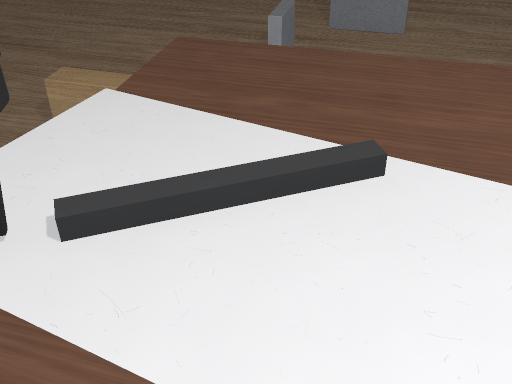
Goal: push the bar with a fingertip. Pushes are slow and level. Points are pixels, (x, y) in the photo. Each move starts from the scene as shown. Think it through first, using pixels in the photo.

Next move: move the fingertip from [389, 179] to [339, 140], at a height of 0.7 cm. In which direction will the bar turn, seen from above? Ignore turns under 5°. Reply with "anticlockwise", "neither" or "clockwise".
Center of mass: [230, 186]
Looking along the push, its line passes 12.1 cm right of the center of mass.
Pushing on the right turns it counterclockwise.
Answer: anticlockwise

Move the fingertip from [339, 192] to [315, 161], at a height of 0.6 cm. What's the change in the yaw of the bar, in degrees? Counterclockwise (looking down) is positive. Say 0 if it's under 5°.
Center of mass: [230, 186]
Looking along the push, its line passes 8.2 cm right of the center of mass.
Pushing on the right turns it counterclockwise.
Answer: 15

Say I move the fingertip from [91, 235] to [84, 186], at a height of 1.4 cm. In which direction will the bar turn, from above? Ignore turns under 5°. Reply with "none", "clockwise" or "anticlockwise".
Center of mass: [230, 186]
Looking along the push, its line passes 11.0 cm left of the center of mass.
Pushing on the left turns it clockwise.
Answer: clockwise

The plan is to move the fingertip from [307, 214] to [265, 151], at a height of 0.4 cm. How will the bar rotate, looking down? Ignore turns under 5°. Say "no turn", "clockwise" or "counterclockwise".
Center of mass: [230, 186]
Looking along the push, its line passes 4.8 cm right of the center of mass.
Pushing on the right turns it counterclockwise.
Answer: counterclockwise

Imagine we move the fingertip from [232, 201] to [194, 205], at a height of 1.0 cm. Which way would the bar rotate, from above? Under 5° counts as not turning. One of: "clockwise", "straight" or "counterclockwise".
Center of mass: [230, 186]
Looking along the push, its line passes 2.0 cm left of the center of mass.
The fingertip meets that side 80° from head-on, so it slides along it, and the force ends up near the center of mass.
Answer: straight

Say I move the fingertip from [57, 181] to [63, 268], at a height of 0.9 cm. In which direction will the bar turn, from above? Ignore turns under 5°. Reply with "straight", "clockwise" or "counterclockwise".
Center of mass: [230, 186]
Looking along the push, its line passes 13.0 cm right of the center of mass.
Pushing on the right turns it counterclockwise.
Answer: counterclockwise
